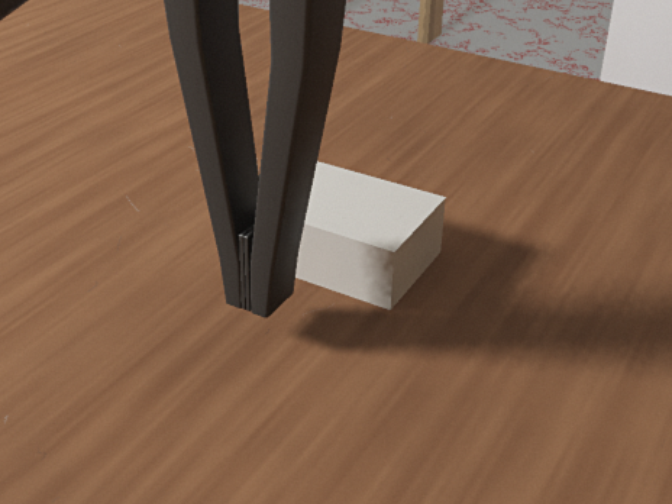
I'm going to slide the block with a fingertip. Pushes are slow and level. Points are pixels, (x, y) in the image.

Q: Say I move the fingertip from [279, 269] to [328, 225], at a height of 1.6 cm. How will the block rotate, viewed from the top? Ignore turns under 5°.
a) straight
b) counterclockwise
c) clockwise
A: a
